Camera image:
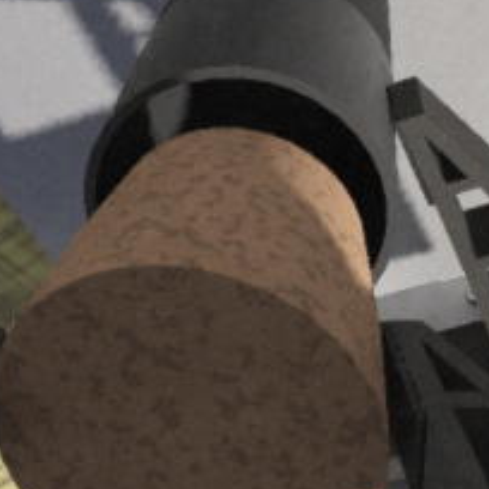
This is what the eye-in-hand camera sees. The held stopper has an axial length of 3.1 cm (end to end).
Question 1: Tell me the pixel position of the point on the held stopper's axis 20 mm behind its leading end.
(204, 356)
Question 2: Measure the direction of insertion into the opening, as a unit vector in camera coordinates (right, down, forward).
[0.16, -0.37, 0.92]
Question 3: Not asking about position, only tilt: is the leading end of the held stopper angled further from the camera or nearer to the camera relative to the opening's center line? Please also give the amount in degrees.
1° further
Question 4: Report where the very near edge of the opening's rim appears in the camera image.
(265, 81)
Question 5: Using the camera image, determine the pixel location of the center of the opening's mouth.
(238, 210)
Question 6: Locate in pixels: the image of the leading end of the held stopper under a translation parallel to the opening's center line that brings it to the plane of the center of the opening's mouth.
(239, 226)
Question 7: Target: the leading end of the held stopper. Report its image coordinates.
(235, 242)
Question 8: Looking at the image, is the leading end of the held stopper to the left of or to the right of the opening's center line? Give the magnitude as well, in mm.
0.5 mm right
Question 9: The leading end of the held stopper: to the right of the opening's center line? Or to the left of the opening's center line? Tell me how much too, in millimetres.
0.5 mm right
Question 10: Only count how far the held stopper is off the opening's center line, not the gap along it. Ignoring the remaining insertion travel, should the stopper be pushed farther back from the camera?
No.
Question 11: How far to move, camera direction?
2.0 mm toward the camera.
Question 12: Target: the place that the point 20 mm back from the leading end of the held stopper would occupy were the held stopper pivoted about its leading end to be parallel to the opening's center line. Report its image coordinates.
(211, 360)
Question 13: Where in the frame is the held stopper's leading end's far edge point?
(214, 343)
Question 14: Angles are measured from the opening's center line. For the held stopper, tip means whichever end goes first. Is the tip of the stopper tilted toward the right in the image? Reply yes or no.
yes
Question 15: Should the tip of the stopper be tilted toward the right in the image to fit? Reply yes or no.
no
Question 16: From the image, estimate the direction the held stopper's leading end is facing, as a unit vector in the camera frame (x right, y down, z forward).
[0.19, -0.35, 0.92]
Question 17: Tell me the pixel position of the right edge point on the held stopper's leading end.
(361, 273)
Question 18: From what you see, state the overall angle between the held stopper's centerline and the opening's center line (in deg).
2
